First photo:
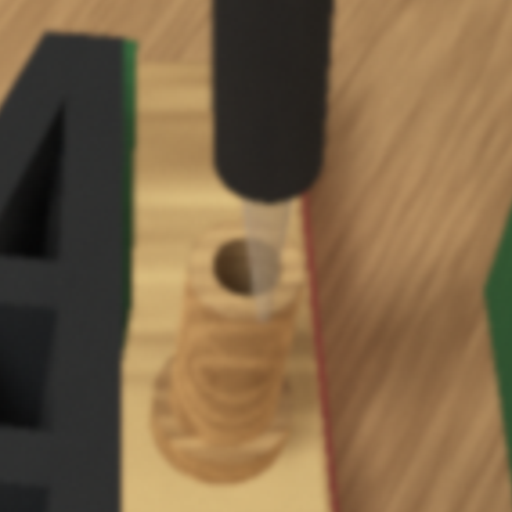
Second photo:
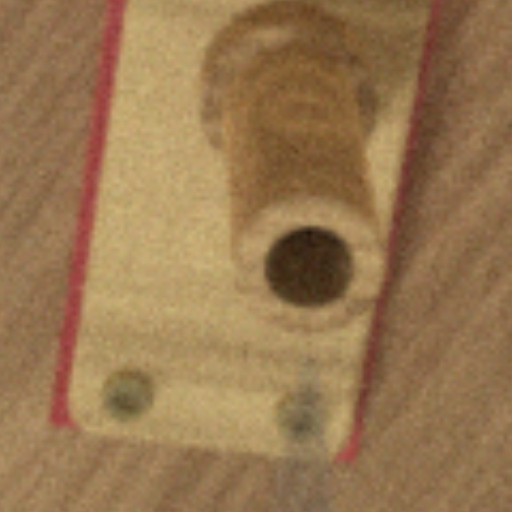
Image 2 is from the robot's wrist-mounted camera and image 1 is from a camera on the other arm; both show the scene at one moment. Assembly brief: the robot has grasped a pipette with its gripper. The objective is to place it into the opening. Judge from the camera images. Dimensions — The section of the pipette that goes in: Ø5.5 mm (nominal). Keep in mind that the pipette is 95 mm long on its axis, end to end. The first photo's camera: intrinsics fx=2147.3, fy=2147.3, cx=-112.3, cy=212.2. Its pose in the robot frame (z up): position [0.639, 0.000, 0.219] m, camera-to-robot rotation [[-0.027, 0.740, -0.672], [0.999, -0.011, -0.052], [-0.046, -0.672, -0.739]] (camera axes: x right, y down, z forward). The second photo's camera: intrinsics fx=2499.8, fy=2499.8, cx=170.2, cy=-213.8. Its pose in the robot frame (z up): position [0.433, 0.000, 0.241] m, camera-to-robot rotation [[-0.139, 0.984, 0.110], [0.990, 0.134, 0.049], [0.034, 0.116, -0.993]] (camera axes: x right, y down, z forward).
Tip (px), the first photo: (263, 318)
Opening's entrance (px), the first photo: (247, 266)
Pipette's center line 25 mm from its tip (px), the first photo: (267, 190)
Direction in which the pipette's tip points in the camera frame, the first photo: [0.14, 0.51, 0.85]
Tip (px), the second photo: (310, 358)
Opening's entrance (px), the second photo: (309, 267)
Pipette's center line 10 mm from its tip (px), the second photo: (306, 425)
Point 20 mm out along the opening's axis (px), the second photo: (326, 399)
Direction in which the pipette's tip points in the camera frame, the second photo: [0.08, -0.29, 0.95]
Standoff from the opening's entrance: 1.7 mm
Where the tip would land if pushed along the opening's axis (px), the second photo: (308, 348)
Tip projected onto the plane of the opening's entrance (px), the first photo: (262, 326)

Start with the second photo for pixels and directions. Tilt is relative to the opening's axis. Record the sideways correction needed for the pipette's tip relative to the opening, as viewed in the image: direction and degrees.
Left, 5°

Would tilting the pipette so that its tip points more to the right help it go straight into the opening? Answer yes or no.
no

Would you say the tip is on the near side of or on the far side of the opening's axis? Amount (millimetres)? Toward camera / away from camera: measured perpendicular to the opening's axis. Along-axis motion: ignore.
Far side, 7.2 mm
